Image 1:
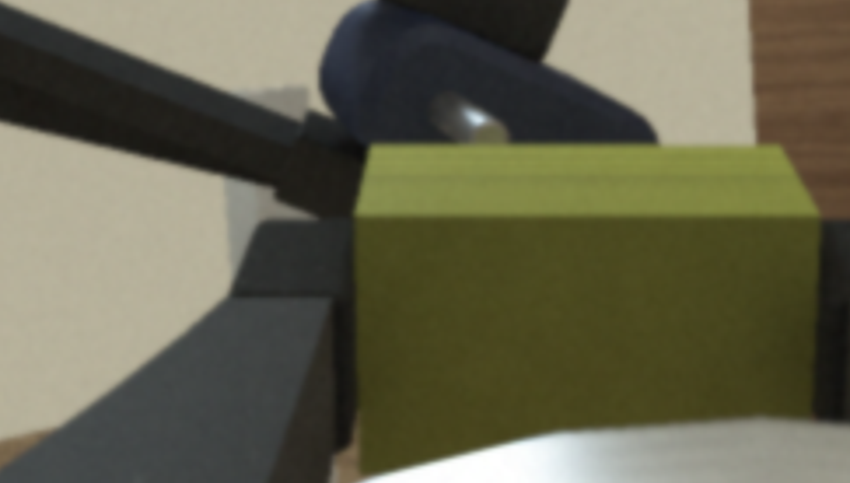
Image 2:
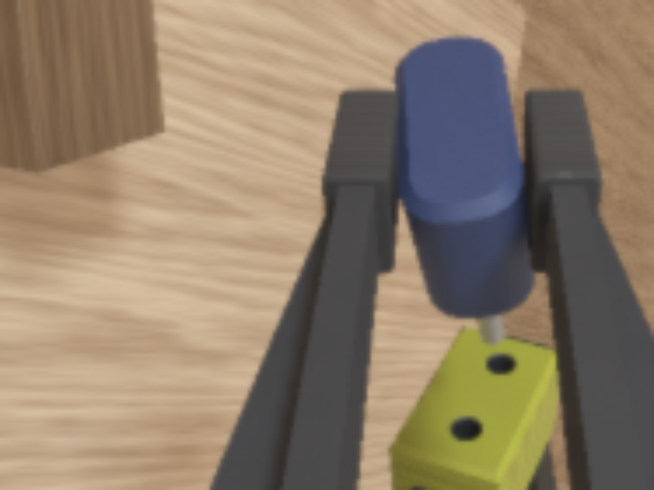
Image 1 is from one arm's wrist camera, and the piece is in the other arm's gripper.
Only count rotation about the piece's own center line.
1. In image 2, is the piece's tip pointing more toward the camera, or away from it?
away
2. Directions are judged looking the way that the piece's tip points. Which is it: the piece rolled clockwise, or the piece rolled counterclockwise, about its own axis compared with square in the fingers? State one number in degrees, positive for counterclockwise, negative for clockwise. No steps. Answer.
+4.4
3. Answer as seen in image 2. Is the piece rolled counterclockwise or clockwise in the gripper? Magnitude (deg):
counterclockwise, 4.4°
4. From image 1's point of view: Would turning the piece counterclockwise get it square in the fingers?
yes
